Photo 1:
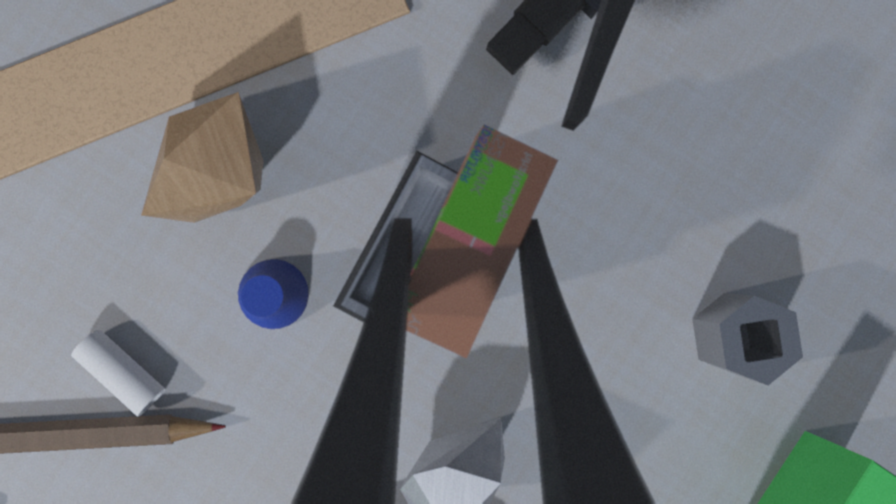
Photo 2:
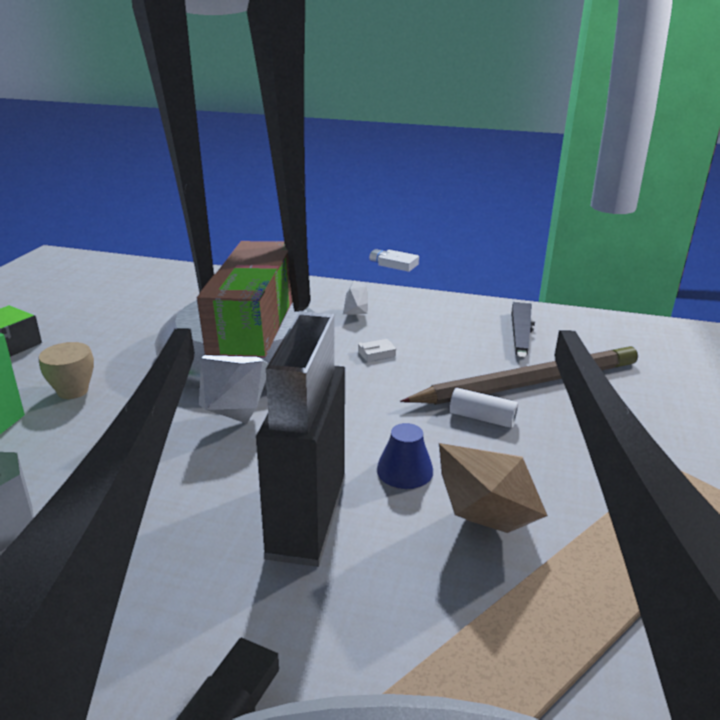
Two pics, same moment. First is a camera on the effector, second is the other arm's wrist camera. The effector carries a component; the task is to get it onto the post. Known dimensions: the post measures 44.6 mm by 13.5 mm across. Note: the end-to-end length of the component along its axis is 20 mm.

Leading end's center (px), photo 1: (467, 242)
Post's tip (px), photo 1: (404, 242)
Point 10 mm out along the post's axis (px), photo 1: (403, 240)
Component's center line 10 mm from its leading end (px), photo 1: (471, 241)
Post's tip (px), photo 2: (302, 339)
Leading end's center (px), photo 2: (255, 322)
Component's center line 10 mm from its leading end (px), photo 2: (252, 294)
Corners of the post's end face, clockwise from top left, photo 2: (299, 311), (334, 314), (306, 372), (265, 368)
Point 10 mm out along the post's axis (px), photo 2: (301, 313)
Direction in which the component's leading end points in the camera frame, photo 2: [0.02, 0.88, 0.48]
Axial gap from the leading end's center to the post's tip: 8.8 mm
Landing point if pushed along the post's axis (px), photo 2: (256, 345)
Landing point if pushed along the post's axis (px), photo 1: (465, 243)
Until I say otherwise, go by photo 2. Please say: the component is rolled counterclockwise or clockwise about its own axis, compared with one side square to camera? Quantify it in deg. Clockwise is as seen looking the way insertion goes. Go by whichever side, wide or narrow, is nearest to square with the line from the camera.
17° clockwise
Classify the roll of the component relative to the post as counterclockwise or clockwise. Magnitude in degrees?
3° counterclockwise
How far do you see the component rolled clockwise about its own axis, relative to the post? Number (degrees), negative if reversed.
-3
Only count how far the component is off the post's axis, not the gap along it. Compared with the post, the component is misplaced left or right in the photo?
Left
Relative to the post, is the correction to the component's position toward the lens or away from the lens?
Away from the lens
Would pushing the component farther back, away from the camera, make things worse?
No
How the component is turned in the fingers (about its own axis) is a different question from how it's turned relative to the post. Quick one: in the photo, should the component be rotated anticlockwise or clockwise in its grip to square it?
It should be rotated anticlockwise in its grip.
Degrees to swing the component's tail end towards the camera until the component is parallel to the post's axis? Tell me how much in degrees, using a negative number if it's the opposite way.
1
